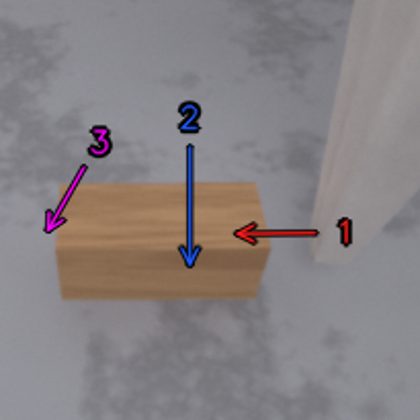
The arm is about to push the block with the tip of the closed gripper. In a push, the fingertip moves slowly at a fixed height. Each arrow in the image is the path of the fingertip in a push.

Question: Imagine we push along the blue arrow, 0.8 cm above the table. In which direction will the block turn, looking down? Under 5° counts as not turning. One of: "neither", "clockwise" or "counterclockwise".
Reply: clockwise
